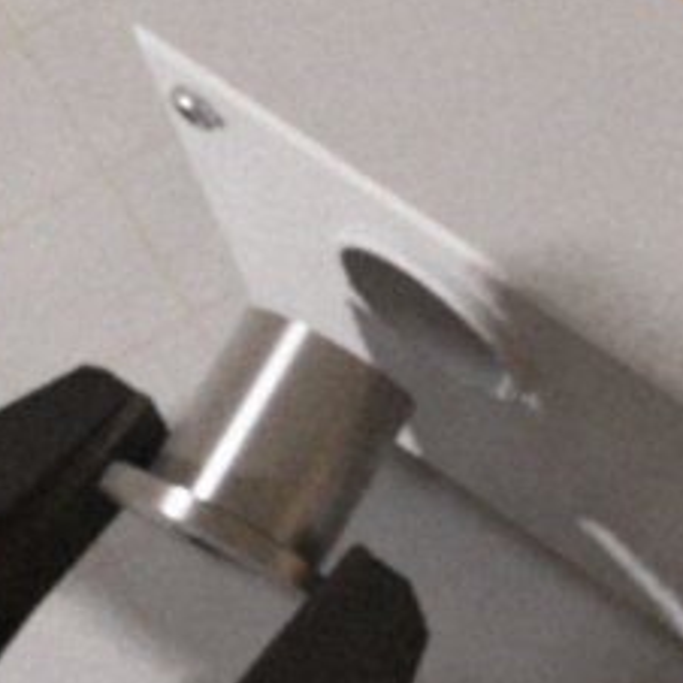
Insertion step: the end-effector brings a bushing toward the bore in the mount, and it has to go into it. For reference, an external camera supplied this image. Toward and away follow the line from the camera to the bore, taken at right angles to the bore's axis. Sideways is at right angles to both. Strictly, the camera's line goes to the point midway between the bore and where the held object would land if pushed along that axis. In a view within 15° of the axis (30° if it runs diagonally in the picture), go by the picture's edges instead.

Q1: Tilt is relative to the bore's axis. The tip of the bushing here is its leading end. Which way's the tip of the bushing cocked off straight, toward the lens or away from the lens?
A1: Toward
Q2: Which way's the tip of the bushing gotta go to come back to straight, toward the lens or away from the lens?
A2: Away
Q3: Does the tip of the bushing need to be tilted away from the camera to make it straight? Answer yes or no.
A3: yes
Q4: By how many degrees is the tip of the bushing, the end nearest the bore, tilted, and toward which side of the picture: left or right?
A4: 9.9° to the left
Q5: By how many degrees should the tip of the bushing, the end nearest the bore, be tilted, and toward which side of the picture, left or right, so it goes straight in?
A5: 9.9° to the right
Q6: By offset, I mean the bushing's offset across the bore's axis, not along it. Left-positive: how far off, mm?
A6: 4 mm
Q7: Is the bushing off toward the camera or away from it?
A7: away
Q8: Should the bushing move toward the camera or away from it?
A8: toward
